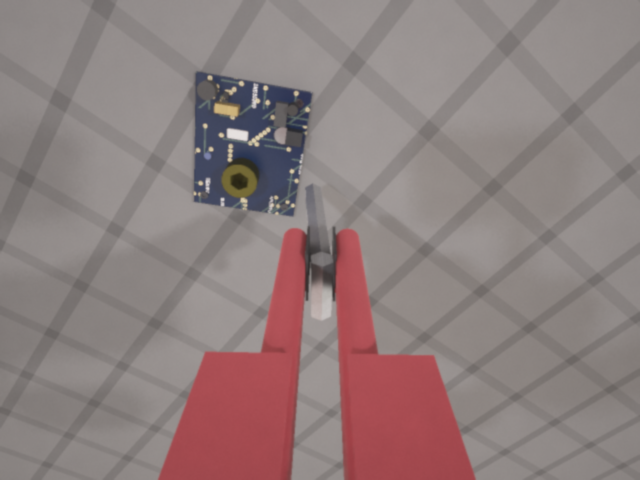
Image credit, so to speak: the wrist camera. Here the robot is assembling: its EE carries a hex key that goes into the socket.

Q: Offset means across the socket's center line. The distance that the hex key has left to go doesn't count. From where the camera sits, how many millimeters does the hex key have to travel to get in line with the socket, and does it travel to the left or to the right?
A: 34.8 mm, to the left
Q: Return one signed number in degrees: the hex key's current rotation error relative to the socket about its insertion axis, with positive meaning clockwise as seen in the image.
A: -9
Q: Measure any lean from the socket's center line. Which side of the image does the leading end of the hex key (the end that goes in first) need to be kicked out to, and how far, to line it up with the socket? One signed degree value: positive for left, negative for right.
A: -4°
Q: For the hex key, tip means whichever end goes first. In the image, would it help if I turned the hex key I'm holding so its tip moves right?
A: Yes
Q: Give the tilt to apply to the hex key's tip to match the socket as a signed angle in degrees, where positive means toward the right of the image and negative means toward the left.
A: +4°
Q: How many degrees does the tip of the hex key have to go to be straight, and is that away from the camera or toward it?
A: 3°, away from the camera
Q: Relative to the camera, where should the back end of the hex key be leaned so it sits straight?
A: Toward the camera
